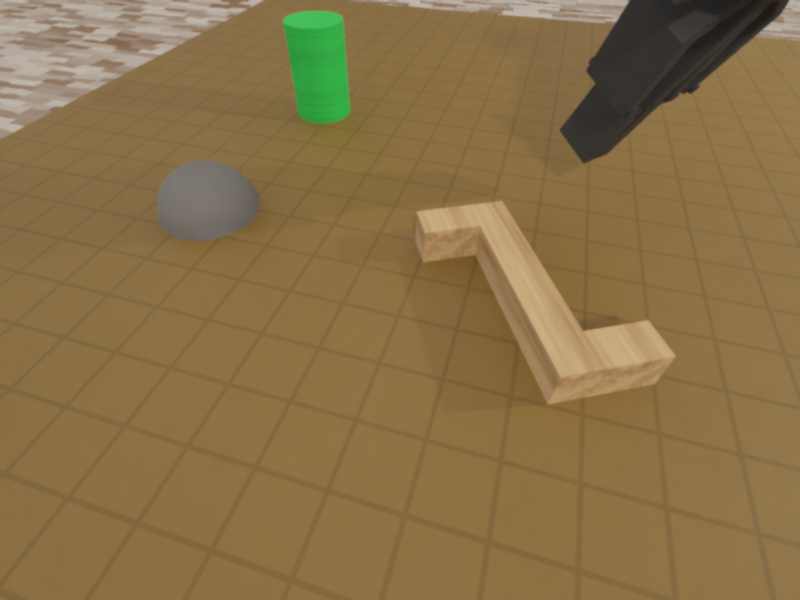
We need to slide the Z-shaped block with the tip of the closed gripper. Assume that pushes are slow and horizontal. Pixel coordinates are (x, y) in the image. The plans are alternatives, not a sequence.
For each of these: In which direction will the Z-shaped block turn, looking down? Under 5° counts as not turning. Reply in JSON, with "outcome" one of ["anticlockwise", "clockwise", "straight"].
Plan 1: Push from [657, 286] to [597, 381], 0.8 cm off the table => {"outcome": "clockwise"}
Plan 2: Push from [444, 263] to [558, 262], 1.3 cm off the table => {"outcome": "clockwise"}
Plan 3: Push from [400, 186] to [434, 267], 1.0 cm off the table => {"outcome": "anticlockwise"}
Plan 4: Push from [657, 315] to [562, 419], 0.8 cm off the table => {"outcome": "clockwise"}
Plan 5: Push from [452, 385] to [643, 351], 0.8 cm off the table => {"outcome": "anticlockwise"}
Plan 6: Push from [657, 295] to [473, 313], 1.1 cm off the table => {"outcome": "clockwise"}
